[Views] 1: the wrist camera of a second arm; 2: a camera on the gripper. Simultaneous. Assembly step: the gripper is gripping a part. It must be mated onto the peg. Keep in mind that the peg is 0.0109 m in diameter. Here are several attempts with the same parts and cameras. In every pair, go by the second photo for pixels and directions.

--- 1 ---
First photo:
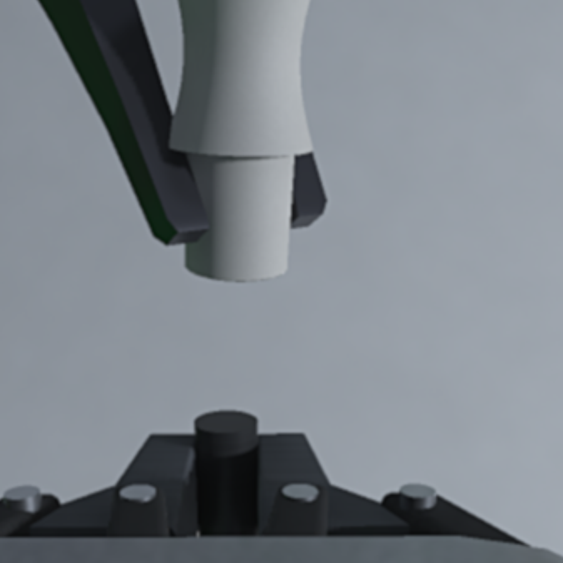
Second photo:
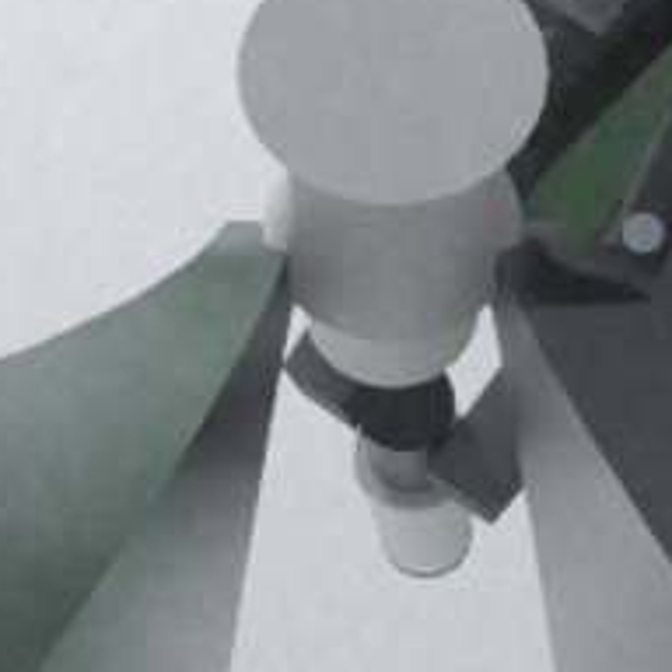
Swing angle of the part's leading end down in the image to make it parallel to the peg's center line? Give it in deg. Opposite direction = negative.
-7
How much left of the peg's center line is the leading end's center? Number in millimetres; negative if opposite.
+0.1
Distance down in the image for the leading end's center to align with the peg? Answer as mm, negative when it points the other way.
+3.2
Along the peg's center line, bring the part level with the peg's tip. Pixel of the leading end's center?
[402, 372]

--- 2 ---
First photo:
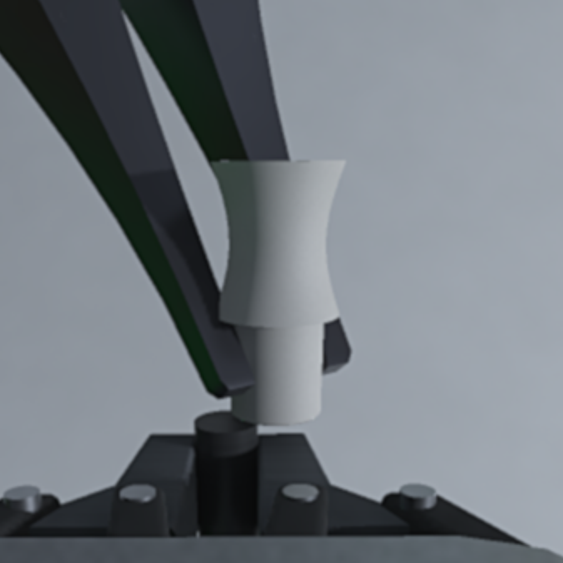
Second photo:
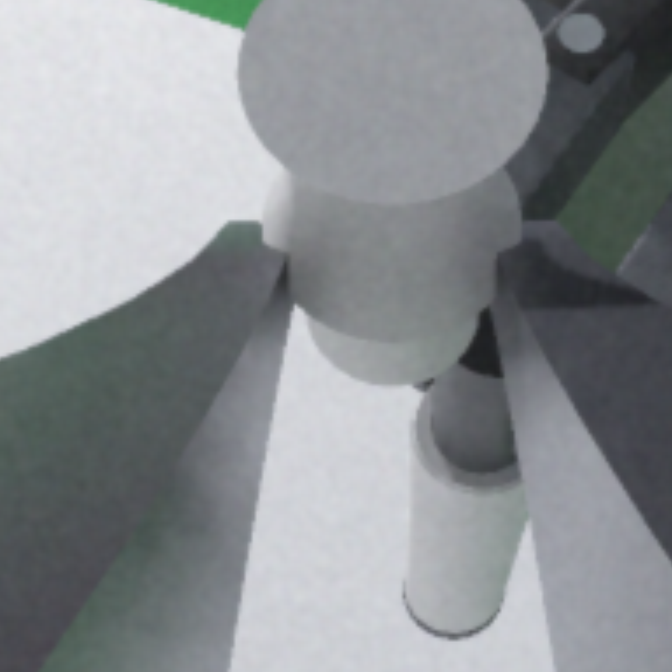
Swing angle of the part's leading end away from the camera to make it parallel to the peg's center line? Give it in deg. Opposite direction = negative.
0
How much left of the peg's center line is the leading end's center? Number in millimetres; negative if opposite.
+9.6
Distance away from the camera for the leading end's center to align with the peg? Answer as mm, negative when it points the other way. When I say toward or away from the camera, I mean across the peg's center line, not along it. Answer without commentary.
-0.6
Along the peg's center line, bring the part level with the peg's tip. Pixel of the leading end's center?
[392, 307]

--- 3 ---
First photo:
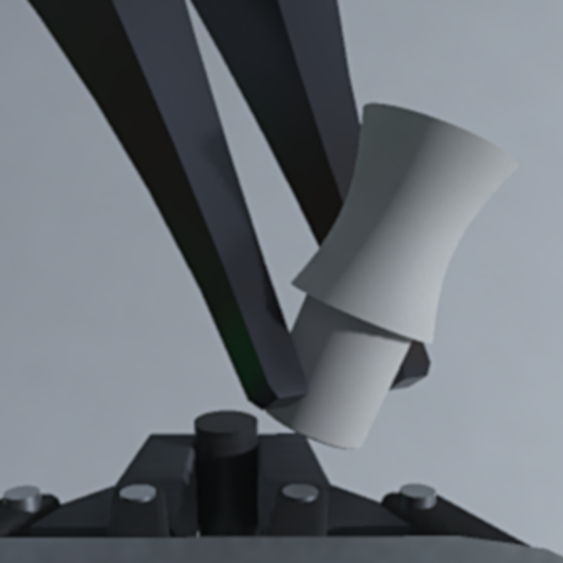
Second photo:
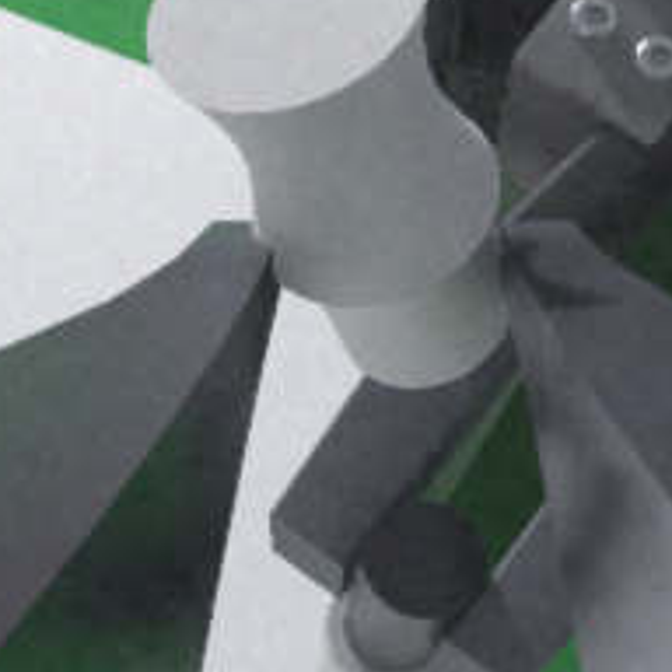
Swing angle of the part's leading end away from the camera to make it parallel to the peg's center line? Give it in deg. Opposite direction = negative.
+4
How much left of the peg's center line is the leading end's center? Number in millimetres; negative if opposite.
+6.6
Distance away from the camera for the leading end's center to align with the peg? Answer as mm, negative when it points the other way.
-20.0
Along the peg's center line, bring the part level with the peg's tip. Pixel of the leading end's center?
[420, 338]
